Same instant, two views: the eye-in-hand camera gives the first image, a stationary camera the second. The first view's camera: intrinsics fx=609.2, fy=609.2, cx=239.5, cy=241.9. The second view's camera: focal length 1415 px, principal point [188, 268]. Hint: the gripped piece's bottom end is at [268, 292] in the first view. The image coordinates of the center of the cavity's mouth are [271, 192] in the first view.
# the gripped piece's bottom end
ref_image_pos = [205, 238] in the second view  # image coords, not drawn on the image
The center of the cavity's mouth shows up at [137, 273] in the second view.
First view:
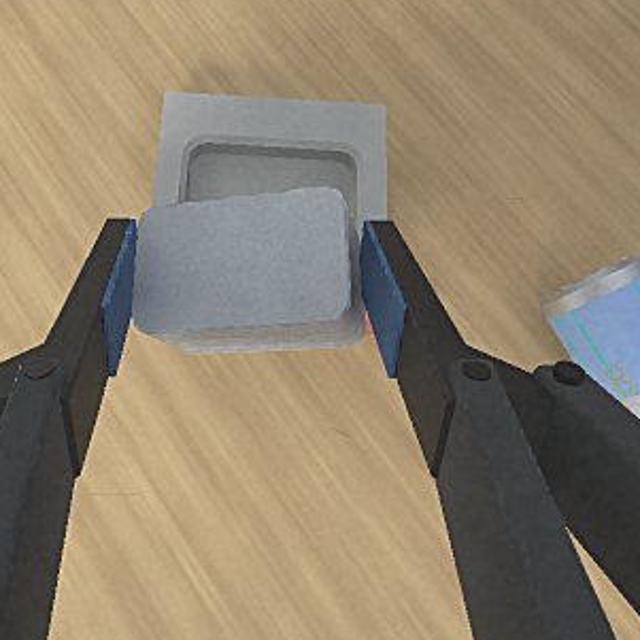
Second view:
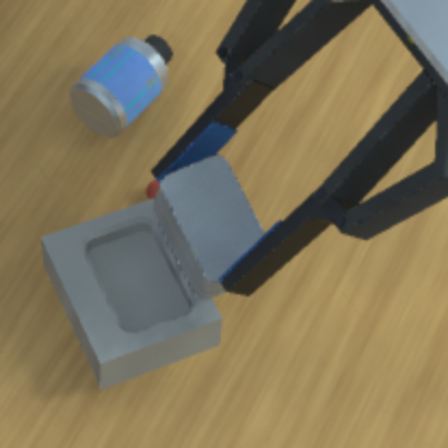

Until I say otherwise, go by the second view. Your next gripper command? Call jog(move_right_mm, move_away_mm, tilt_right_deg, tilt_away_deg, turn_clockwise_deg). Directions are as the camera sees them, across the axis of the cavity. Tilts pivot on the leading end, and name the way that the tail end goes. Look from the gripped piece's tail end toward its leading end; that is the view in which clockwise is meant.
jog(-30.3, -14.6, -7, 17, 3)
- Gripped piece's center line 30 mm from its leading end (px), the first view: [236, 261]
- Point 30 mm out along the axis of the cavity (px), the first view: [278, 149]
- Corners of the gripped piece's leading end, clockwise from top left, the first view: [185, 247], [358, 231], [365, 344], [181, 352]
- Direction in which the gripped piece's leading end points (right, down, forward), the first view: [0.30, 0.32, 0.90]
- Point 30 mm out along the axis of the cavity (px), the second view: [137, 236]
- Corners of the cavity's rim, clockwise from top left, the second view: [81, 240], [148, 216], [196, 307], [126, 333]
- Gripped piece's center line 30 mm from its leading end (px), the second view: [216, 218]
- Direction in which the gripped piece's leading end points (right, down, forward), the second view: [-0.14, 0.27, 0.95]
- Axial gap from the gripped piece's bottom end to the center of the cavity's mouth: 8 mm
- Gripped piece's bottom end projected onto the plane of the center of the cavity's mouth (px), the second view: [205, 248]
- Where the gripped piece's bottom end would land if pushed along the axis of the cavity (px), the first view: [267, 299]

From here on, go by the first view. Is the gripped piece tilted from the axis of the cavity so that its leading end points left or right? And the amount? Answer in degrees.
Right, 18°

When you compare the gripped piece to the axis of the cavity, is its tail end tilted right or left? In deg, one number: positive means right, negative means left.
-18
